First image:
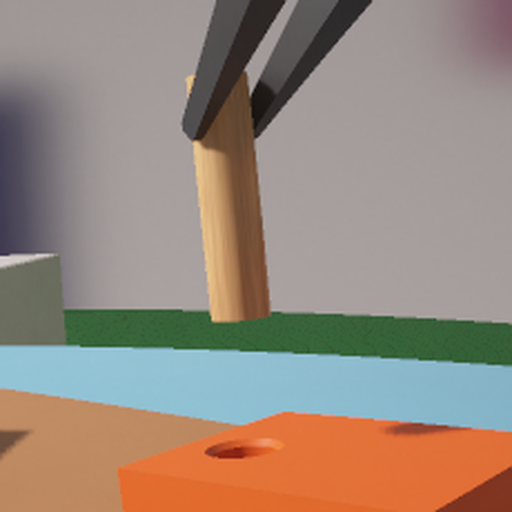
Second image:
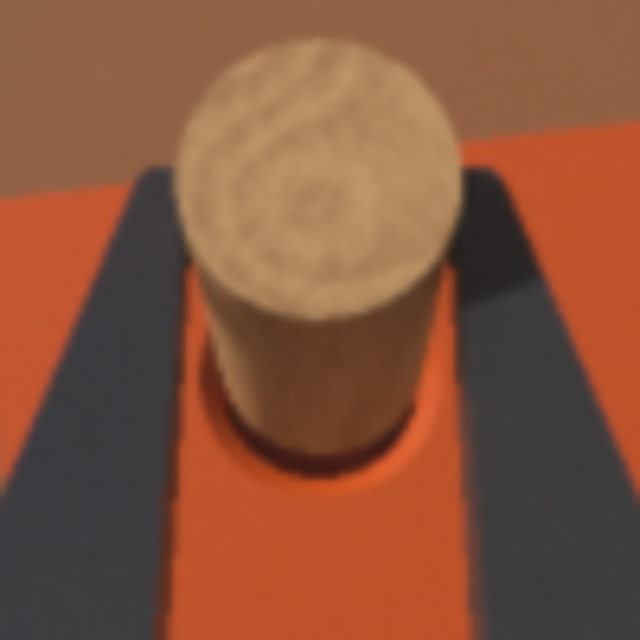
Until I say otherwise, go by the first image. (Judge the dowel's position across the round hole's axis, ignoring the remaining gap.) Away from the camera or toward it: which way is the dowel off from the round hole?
toward
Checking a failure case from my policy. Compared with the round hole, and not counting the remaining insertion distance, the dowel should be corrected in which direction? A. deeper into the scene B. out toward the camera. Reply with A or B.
A
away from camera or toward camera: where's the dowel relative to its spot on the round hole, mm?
toward camera, 2.2 mm
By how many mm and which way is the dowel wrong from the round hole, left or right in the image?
2.1 mm right
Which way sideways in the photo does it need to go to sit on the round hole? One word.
left
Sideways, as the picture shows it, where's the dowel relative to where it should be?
Too far right
